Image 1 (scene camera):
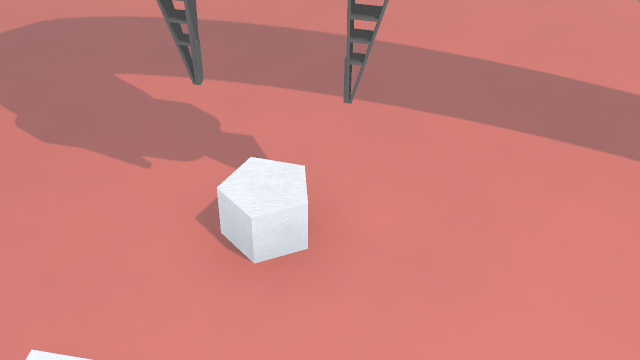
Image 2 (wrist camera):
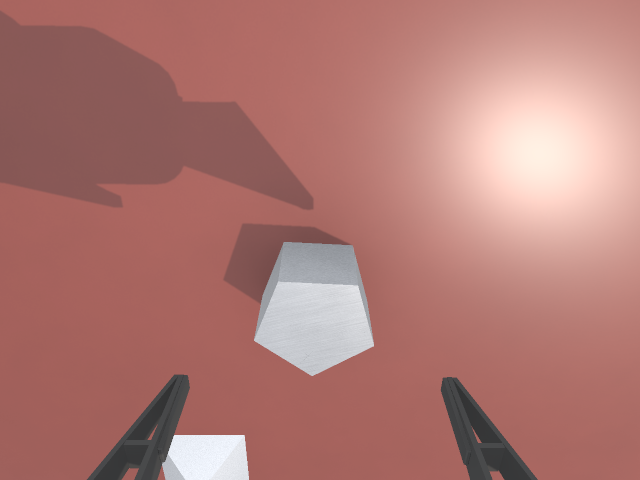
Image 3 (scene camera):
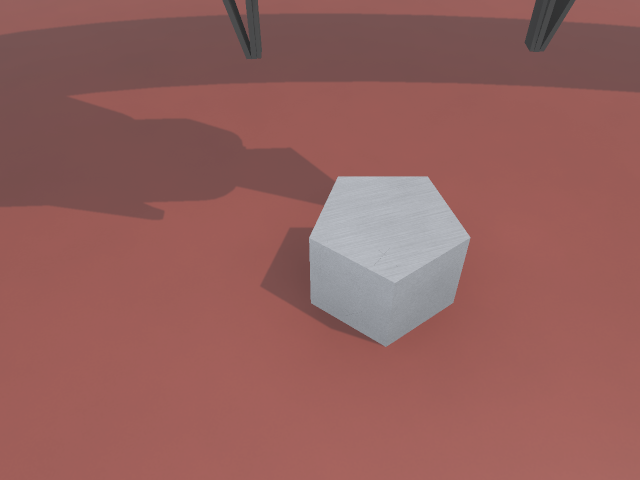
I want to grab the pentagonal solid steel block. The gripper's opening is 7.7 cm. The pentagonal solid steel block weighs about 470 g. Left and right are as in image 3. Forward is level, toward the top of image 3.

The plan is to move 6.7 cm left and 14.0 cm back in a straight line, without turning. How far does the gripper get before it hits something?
All the way
